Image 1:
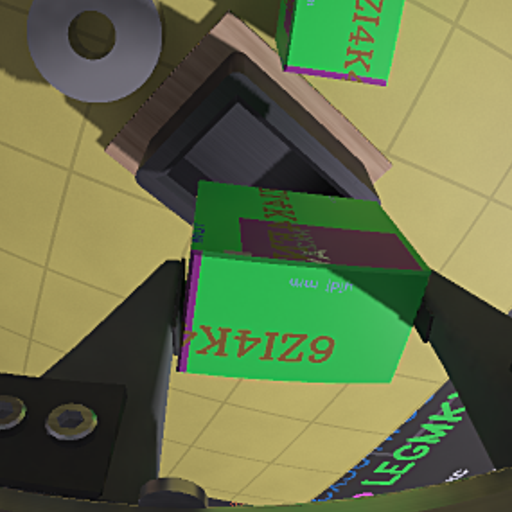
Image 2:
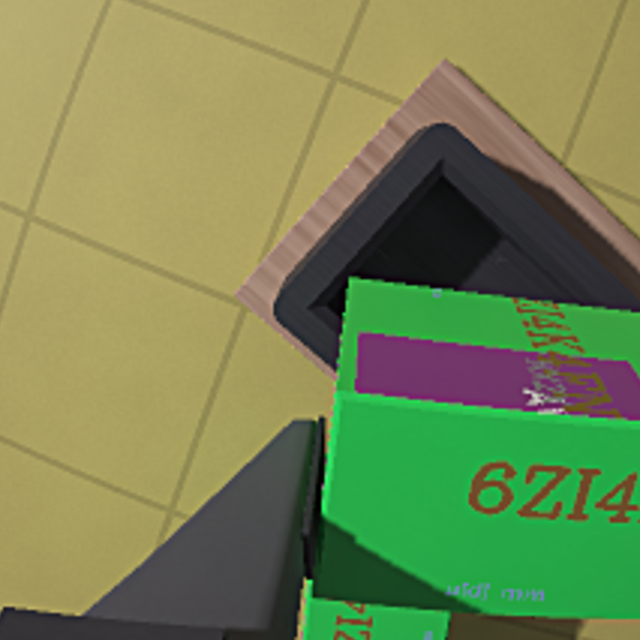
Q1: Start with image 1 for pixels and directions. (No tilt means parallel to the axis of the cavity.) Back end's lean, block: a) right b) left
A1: a

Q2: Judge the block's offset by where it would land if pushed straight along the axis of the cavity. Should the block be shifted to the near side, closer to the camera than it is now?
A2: No

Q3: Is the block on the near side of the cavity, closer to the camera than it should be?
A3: Yes

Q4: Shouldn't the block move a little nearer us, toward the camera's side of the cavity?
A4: No

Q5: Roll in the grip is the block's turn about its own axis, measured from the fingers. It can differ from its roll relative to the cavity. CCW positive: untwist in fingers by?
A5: +8°

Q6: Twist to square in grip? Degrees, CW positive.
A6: -8°

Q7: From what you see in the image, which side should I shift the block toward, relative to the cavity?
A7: The left

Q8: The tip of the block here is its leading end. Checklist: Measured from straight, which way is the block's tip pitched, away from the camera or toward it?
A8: The tip is pitched 9° away from the camera.

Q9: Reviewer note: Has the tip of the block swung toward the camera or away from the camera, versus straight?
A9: The tip has swung 9° away from the camera.

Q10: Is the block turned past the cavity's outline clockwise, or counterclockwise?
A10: counterclockwise

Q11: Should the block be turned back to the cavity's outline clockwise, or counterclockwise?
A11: clockwise

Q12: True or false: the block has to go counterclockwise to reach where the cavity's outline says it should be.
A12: False.
